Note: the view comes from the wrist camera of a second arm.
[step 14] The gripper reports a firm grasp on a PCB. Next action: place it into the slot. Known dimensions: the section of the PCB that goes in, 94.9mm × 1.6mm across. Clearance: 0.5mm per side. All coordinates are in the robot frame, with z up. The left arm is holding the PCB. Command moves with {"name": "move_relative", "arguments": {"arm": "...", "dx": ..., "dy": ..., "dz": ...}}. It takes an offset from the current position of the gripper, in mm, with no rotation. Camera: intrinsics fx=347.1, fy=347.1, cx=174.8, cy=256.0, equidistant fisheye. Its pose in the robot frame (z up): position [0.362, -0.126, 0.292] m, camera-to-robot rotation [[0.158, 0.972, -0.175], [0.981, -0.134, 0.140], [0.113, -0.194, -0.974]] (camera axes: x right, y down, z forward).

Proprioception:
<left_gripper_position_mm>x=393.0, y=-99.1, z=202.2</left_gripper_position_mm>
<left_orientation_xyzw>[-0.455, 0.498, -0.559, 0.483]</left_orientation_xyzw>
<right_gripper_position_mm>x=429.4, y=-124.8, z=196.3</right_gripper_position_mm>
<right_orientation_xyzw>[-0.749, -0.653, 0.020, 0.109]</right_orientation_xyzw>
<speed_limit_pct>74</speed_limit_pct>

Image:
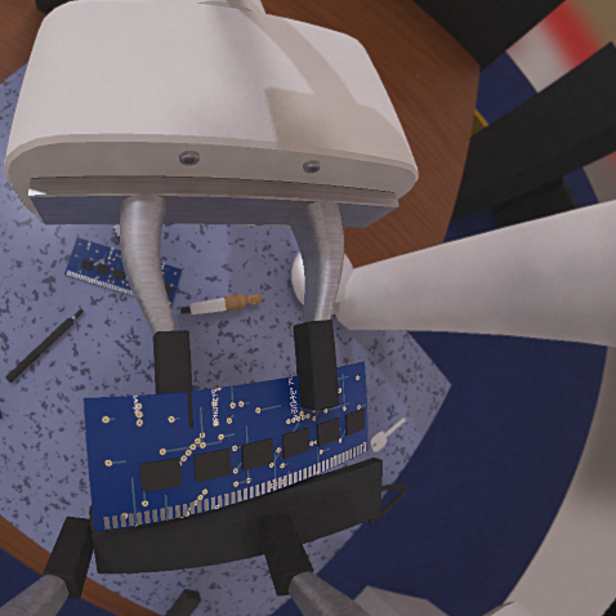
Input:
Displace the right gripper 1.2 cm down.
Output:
{"name": "move_relative", "arguments": {"arm": "right", "dx": 0.0, "dy": 0.0, "dz": -12.0}}
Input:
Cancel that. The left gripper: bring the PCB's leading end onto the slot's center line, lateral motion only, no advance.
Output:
{"name": "move_relative", "arguments": {"arm": "left", "dx": 0.8, "dy": -0.3, "dz": -8.8}}
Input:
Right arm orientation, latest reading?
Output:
[-0.749, -0.653, 0.020, 0.109]
